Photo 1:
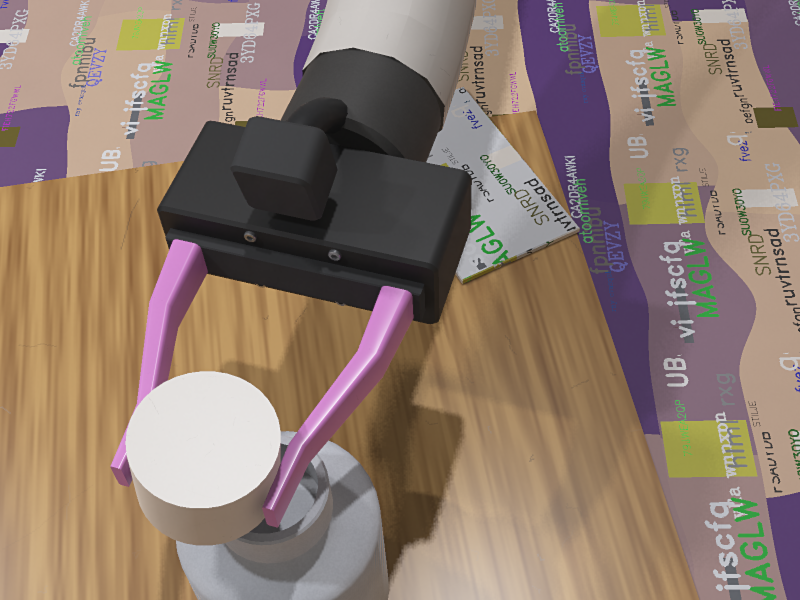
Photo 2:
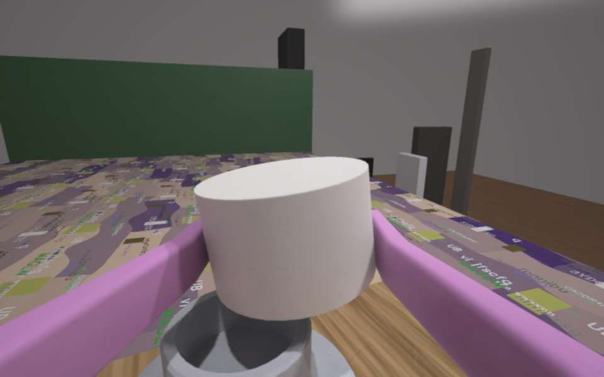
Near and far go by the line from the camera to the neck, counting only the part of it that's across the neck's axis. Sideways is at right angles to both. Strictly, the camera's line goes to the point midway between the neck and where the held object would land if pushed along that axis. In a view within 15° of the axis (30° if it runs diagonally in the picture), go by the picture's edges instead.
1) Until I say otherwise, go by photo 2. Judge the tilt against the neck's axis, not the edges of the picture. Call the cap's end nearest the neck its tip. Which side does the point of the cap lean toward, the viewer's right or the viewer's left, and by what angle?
The viewer's right, 8°
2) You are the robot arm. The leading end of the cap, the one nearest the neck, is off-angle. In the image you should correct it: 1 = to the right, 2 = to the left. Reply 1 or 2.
2
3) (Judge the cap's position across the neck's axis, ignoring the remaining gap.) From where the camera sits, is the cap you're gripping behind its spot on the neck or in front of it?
Behind
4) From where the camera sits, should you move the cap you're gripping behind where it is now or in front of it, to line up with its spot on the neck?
In front
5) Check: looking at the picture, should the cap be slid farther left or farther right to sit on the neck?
Farther left
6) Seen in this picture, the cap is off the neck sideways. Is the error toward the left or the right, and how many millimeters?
Toward the right, 18 mm
